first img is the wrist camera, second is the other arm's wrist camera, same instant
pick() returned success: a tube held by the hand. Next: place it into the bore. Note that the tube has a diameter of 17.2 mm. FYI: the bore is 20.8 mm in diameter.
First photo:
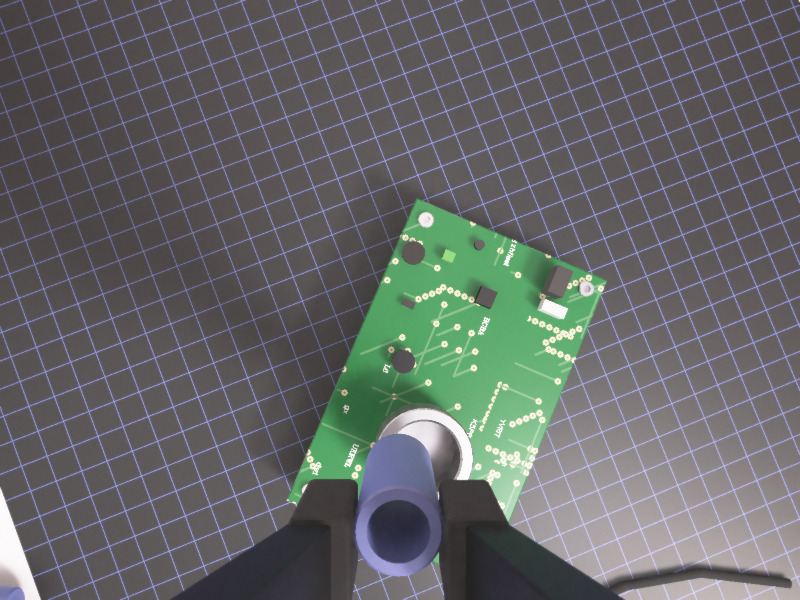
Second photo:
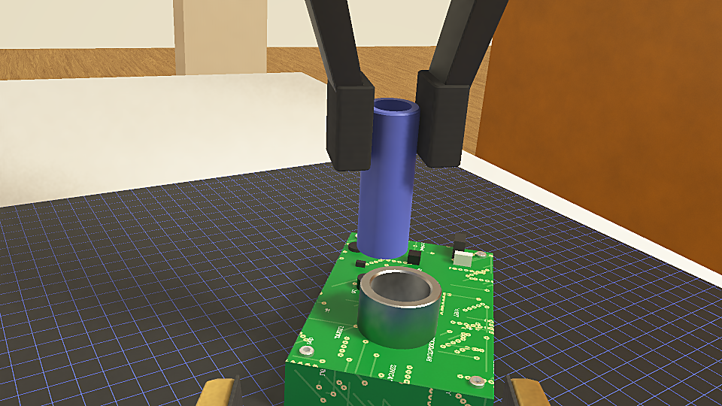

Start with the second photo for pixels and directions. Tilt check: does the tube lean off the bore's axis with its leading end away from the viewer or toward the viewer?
away
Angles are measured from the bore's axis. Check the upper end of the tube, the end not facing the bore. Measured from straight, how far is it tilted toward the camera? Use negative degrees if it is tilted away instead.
4°
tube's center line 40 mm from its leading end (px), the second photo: (390, 133)
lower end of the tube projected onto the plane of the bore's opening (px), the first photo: (396, 456)
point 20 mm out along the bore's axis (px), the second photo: (406, 233)
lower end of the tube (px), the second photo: (382, 246)
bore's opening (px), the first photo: (424, 458)
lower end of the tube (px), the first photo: (398, 466)
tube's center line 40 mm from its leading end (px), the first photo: (398, 516)
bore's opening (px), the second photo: (401, 285)
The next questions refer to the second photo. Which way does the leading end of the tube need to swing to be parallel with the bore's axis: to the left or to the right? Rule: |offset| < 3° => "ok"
ok
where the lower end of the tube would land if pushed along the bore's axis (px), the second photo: (378, 285)
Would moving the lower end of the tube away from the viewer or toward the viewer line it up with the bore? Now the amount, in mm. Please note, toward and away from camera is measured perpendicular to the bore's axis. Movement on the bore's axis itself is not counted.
away, 1.7 mm
